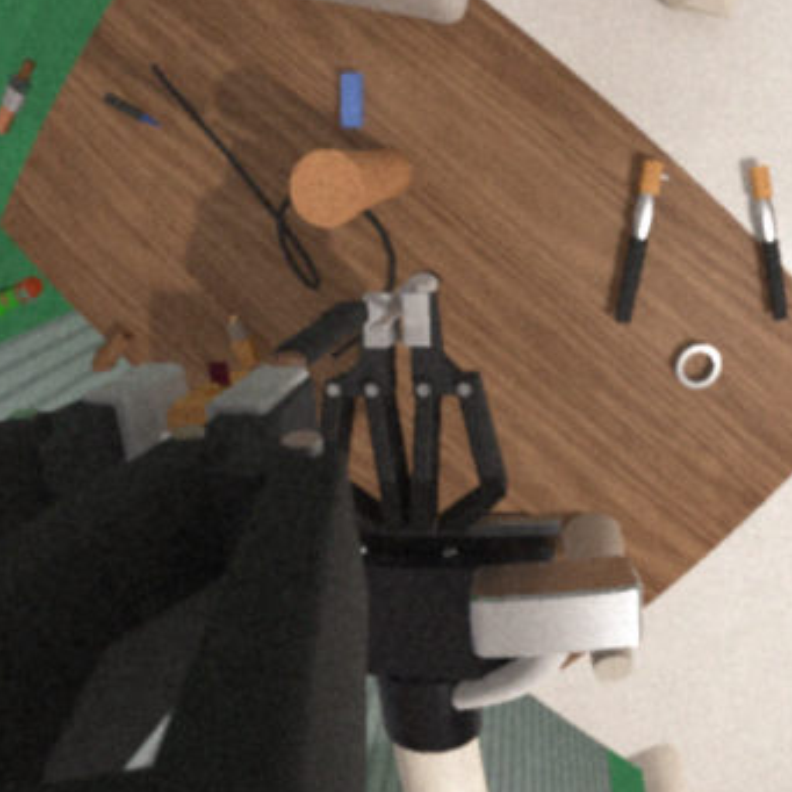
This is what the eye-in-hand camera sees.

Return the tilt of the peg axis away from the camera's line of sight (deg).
19
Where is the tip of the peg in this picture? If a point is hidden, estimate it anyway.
(376, 328)
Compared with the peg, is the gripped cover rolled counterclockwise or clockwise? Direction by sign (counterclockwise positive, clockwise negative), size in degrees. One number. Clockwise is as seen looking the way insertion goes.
0
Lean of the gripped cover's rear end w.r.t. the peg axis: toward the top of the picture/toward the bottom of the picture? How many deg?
0°
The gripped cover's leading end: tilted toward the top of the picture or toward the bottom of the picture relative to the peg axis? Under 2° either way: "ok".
ok
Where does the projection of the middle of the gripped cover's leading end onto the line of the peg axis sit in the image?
(375, 329)
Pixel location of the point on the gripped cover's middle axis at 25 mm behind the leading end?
(331, 328)
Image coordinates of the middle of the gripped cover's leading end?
(354, 310)
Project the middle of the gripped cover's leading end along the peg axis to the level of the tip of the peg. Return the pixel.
(355, 310)
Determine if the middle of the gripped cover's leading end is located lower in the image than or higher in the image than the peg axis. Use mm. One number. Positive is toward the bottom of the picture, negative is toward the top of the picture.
-5.9
